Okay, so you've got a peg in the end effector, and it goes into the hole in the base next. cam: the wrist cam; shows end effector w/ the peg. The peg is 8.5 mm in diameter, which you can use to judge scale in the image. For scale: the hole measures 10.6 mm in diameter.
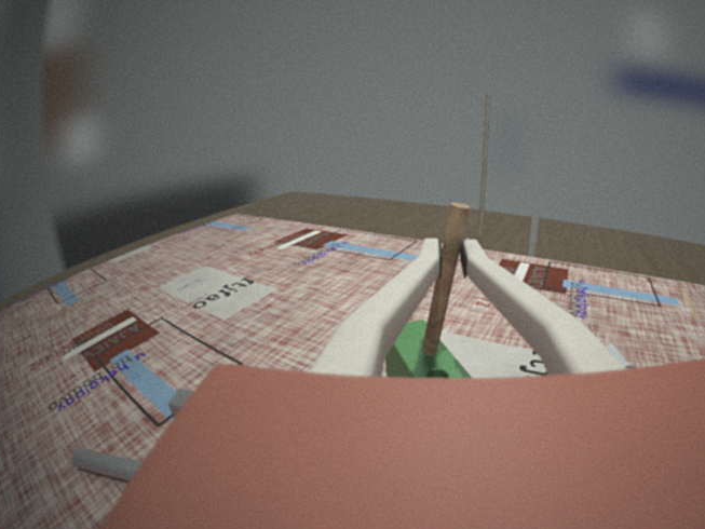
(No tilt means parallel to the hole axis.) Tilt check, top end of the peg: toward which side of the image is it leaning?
Right
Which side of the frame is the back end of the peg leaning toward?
Right
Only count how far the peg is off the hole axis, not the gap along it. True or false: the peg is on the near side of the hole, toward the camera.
False
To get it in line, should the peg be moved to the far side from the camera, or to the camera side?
To the camera side, 16.8 mm.
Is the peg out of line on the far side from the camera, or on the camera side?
On the far side from the camera, 16.8 mm.
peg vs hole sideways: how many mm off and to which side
4.5 mm, left
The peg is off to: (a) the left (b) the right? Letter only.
a
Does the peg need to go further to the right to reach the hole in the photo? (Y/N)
Y
